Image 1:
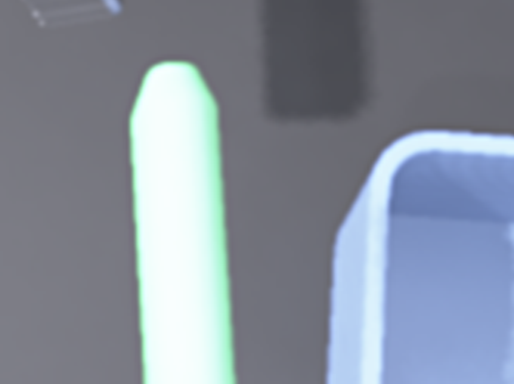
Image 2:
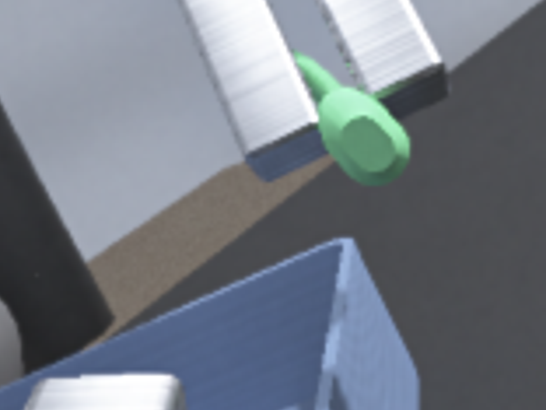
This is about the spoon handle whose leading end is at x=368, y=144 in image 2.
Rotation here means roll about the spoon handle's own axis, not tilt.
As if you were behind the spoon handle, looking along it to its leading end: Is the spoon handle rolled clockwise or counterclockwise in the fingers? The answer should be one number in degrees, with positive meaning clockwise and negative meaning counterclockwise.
17

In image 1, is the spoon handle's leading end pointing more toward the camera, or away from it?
Away
